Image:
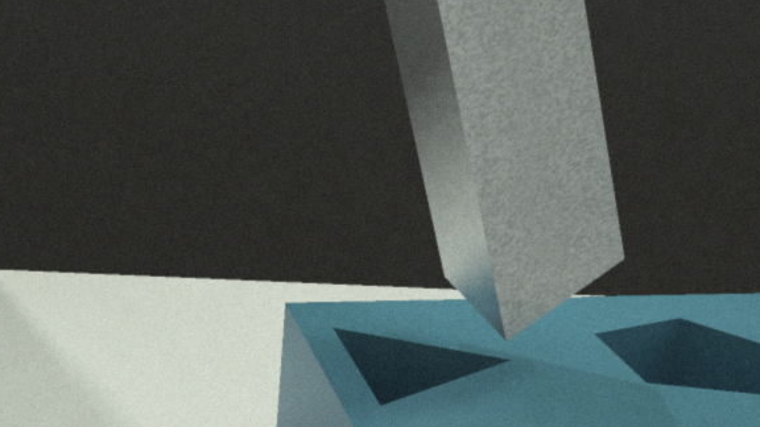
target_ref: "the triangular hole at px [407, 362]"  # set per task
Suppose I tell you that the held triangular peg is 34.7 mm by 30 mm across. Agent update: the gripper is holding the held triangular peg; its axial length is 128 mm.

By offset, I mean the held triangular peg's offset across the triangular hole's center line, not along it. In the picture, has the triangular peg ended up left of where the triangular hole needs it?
No
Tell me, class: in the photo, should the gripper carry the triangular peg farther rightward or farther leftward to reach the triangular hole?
It should carry it farther leftward.
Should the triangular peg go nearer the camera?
Yes
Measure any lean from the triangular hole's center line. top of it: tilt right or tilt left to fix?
right
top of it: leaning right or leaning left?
left
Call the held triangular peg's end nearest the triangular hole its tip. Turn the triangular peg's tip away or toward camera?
toward
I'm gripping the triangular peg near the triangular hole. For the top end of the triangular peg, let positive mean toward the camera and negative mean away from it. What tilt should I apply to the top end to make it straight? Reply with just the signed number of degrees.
-6
